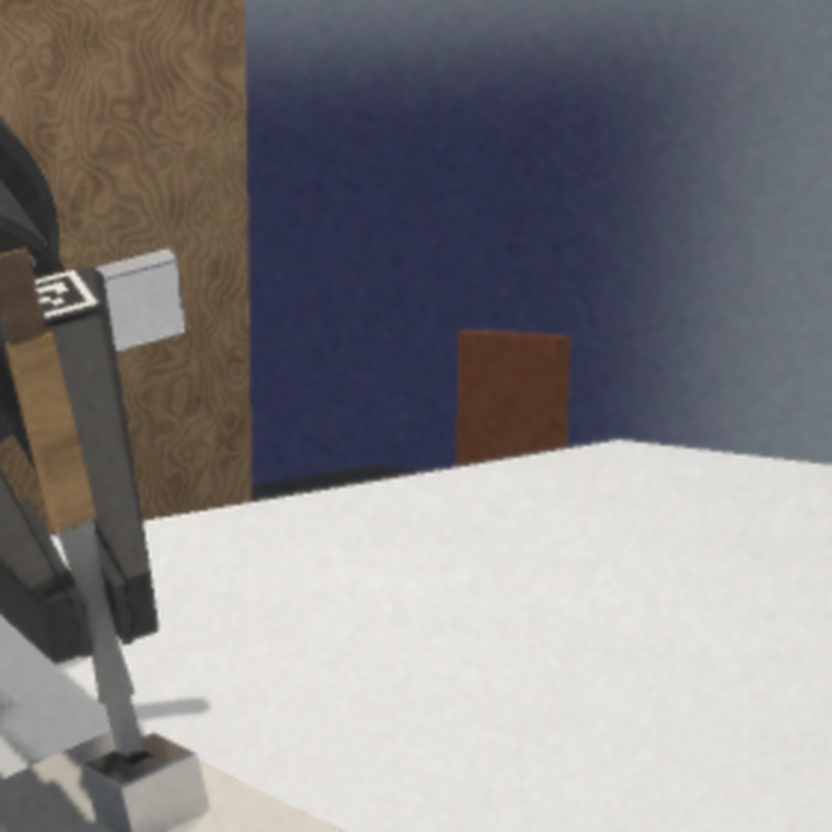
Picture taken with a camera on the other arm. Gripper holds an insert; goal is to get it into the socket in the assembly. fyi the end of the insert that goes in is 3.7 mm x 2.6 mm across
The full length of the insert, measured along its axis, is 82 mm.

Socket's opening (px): (138, 757)
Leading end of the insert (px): (130, 749)
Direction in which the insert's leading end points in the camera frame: [0.21, 0.91, 0.37]
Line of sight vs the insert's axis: 66°
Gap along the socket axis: 1.0 mm
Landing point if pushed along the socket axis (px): (131, 755)

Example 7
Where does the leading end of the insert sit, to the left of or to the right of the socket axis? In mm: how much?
Left, 1.0 mm

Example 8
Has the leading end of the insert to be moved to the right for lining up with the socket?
Yes

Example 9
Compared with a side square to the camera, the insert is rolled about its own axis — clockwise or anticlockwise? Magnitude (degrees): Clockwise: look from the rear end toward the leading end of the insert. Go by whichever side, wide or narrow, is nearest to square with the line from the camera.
Unclear from this view: probably between 1° clockwise and 61° anticlockwise. I'd look again from closer, or from another side.

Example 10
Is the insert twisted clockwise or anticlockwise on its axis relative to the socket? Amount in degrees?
Unclear from this view: somewhere between 45° clockwise and 16° anticlockwise. I'd look again from closer, or from another side.

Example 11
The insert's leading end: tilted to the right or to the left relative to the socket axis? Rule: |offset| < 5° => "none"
none

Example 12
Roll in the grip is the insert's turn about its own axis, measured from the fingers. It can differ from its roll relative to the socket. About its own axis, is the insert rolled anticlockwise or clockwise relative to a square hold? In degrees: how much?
Can't tell exactly from this view: somewhere between 10° clockwise and 51° anticlockwise. I'd look again from closer, or from another side.

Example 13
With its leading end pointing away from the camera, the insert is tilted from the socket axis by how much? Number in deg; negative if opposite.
0
